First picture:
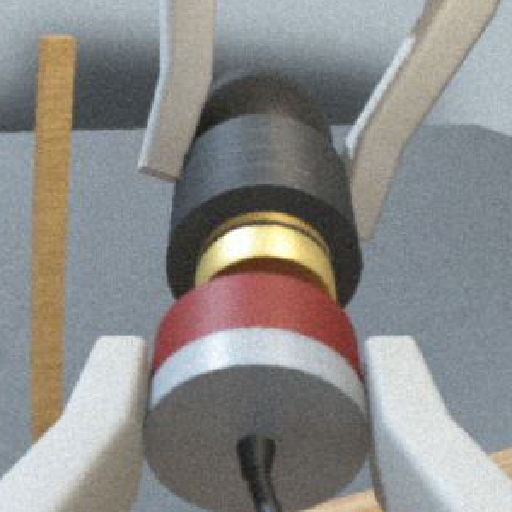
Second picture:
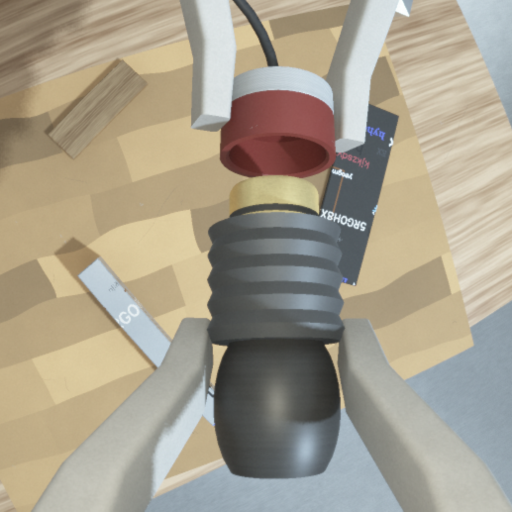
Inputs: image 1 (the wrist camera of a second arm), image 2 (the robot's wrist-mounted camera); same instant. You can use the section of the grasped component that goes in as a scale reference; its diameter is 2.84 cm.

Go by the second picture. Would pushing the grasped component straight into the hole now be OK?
No. Shift the grasped component 1.6 mm away from the camera. Then guide it straight in.
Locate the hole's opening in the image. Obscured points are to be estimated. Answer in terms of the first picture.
(256, 355)
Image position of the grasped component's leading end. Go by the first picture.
(265, 310)
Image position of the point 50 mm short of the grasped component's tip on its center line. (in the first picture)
(261, 181)
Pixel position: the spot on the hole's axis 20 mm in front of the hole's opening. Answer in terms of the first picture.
(256, 290)
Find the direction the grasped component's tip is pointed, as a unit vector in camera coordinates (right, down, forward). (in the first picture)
[0.01, 0.53, -0.84]
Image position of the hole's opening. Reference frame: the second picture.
(277, 158)
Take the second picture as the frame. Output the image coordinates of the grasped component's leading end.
(273, 191)
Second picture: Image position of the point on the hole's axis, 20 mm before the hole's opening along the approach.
(278, 216)
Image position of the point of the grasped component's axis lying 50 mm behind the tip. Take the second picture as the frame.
(276, 348)
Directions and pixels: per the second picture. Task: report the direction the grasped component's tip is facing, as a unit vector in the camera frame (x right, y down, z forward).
[-0.01, -0.96, 0.26]
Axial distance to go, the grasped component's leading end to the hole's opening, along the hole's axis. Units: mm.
12.2 mm
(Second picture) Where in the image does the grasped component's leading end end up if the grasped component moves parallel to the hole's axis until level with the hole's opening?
(273, 156)
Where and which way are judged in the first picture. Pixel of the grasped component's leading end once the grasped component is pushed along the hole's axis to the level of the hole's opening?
(265, 351)
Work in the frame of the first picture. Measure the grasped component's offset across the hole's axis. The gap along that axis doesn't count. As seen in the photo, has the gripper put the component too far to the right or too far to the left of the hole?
It has put it too far to the right.
